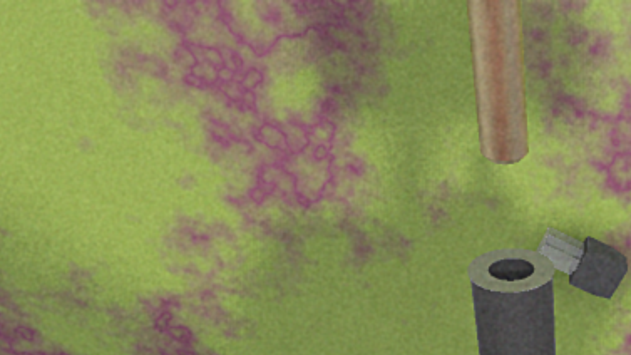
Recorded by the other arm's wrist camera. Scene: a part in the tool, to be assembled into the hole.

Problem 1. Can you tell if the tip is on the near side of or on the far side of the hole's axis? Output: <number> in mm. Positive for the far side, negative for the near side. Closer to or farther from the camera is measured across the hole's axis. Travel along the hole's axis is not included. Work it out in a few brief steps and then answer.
Tip at (505, 157), hole at (511, 269)
Gap along the axis ≈ 13.2 mm
Pushed straight in, it lands at (514, 292)
Its miss has a component of 23.3 px to the near side
Scale that way ≈ 5.33 px/mm
Offset = 23.3 / 5.33 = 4.4 mm
Answer: -4.4

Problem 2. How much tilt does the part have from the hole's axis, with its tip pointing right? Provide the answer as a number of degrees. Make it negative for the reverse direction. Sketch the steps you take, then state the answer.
Tip at (505, 157)
10 mm back along its center line: (495, 29)
If it were straight, that would be at (495, 29)
The difference has a component of 0.2 px right
At about 13.47 px/mm, that's 0.2 / 13.47 = 0.0 mm
Its rear end leans asin(0.0 / 10) = 0° that way
Answer: 0

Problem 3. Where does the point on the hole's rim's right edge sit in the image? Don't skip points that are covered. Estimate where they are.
(534, 268)

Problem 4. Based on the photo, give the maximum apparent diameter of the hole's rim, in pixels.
46

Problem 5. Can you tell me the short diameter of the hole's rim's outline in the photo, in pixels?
23

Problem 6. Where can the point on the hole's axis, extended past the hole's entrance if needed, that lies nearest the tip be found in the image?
(501, 138)

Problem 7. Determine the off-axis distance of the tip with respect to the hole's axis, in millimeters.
4.4
